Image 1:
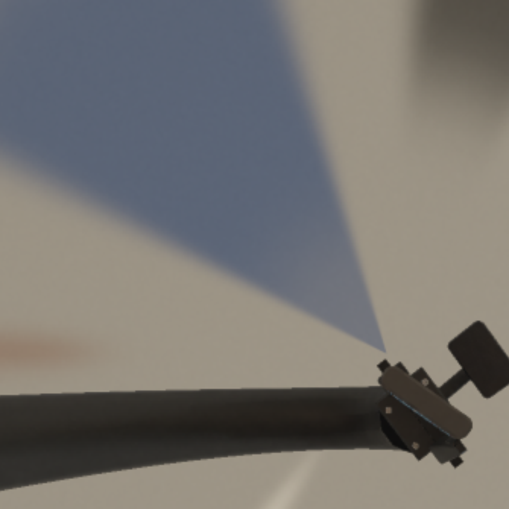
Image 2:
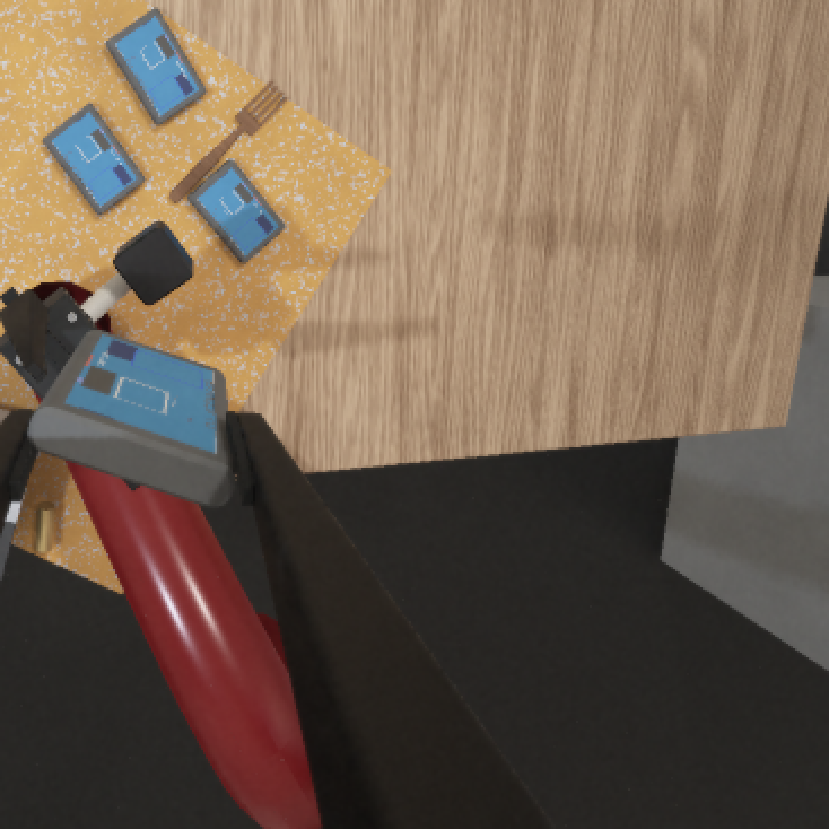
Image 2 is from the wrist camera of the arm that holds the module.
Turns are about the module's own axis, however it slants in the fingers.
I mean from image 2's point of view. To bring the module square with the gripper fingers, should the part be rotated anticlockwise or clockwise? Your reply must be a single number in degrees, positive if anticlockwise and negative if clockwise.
17
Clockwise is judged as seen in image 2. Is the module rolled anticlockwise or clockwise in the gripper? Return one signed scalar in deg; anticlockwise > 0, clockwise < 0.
-17
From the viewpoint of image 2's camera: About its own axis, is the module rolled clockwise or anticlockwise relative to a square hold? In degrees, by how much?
17° clockwise
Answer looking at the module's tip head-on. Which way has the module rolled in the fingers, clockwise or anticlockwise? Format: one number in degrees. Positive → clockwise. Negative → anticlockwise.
-17
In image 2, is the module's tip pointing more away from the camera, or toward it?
away
